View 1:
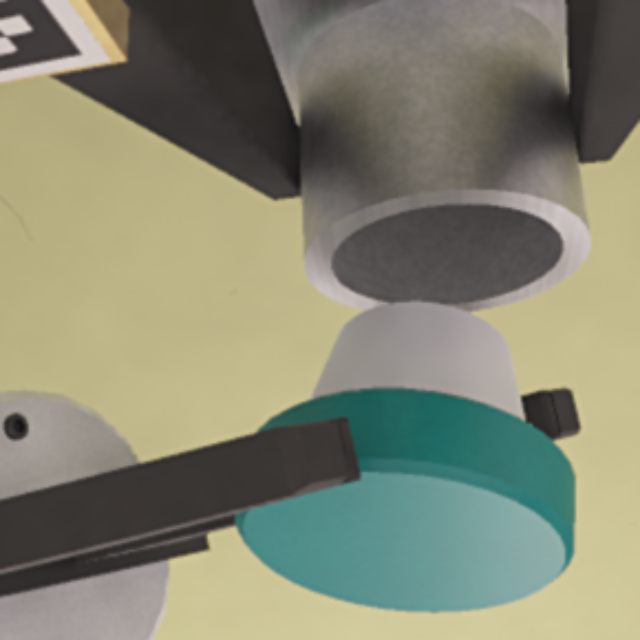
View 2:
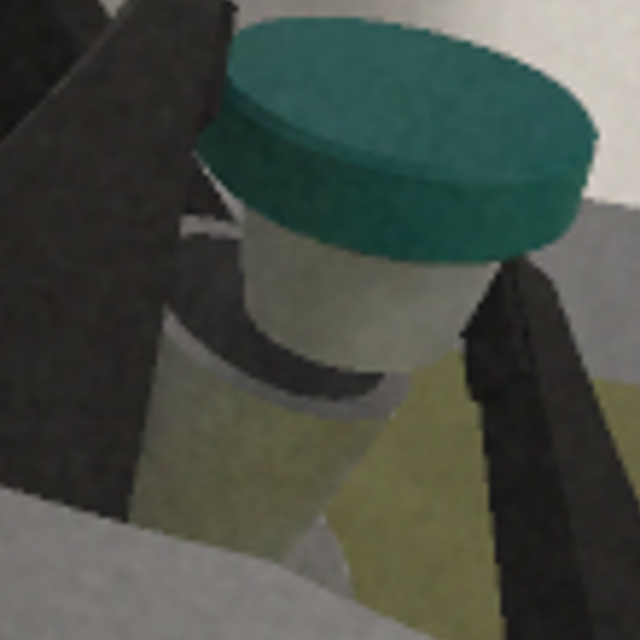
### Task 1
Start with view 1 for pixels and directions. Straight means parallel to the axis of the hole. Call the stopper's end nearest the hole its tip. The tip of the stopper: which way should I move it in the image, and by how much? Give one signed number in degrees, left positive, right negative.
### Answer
9°
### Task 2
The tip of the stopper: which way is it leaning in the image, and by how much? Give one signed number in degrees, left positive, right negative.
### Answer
-9°
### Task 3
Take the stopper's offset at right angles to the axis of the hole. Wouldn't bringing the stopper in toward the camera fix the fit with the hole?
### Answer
Yes
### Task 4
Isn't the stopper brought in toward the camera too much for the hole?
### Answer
No
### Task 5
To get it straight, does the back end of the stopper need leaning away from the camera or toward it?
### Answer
Away from the camera
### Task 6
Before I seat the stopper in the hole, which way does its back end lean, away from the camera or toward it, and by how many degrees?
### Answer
Toward the camera, by 15 degrees.
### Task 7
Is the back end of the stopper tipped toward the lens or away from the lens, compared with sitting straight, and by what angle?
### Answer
Toward the lens, 15°
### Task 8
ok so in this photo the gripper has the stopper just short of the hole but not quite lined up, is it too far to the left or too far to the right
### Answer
too far to the left
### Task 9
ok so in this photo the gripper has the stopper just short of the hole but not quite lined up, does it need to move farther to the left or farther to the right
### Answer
farther to the right
